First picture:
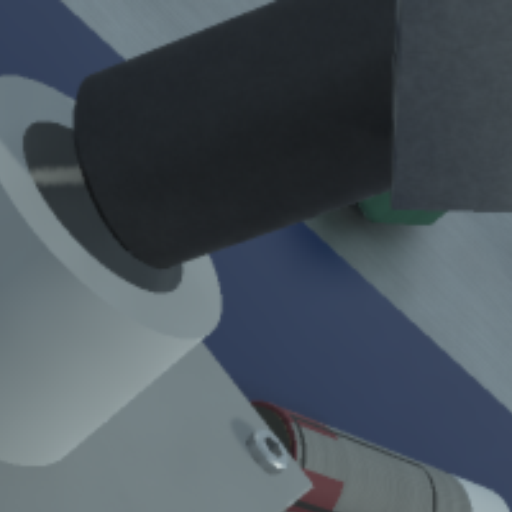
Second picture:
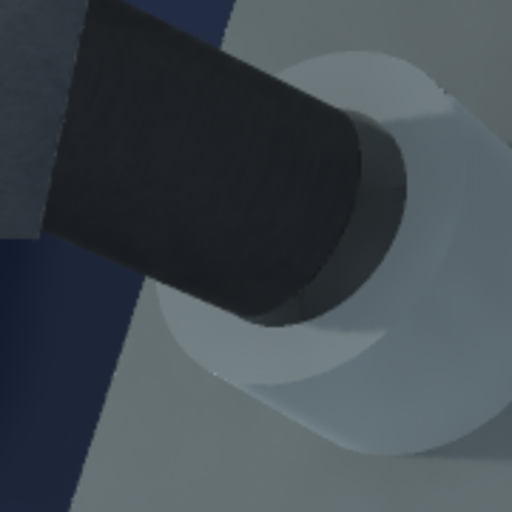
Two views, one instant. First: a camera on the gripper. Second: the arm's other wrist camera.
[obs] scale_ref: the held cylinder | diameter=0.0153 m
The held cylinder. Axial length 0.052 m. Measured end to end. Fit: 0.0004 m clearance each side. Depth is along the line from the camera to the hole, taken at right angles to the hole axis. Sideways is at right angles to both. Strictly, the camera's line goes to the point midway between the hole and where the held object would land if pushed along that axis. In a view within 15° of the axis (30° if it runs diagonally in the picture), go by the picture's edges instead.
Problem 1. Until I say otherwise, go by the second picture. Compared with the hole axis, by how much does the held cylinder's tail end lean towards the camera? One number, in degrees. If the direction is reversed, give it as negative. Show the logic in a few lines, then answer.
Leading end at (291, 216)
10 mm back along its center line: (176, 162)
If it were straight, that would be at (212, 159)
The difference has a component of 33.1 px further from the camera
At about 10.91 px/mm, that's 33.1 / 10.91 = 3.0 mm
Its tail end leans asin(3.0 / 10) = 17° that way, so its leading end points nearer to the camera
Answer: -17

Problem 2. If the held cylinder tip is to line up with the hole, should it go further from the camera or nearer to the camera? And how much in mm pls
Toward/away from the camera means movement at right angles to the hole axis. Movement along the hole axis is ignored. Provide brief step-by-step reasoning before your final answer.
The second picture: leading end at (291, 216), hole at (301, 217)
The first picture: leading end at (123, 175), hole at (105, 207)
Let g be the gap along the axis, d the offset away from the second picture's camera, and s the offset downward in the second picture
s ≈ 0.3 mm
In the second picture it looks 0.6 mm out along the axis: 0.64 g + 0.77 d = 0.6
In the first picture it looks 2.7 mm out along the axis: 0.92 g - 0.23 d + 0.33 s = 2.7
Solving: g = 2.5 mm, d = -1.3 mm
Answer: Further, 1.3 mm
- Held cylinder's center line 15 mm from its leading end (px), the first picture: (297, 110)
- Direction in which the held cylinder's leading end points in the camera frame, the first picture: [-0.91, 0.23, 0.35]
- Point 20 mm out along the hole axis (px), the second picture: (138, 101)
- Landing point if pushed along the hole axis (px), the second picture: (309, 229)
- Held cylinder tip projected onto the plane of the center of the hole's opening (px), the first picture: (102, 195)
